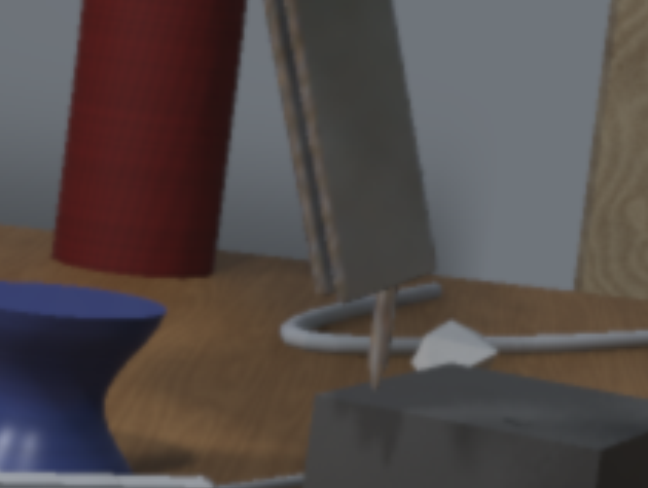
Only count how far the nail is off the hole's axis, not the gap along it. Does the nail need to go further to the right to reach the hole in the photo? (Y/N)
Y
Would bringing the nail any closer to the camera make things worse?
Yes
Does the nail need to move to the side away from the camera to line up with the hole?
Yes
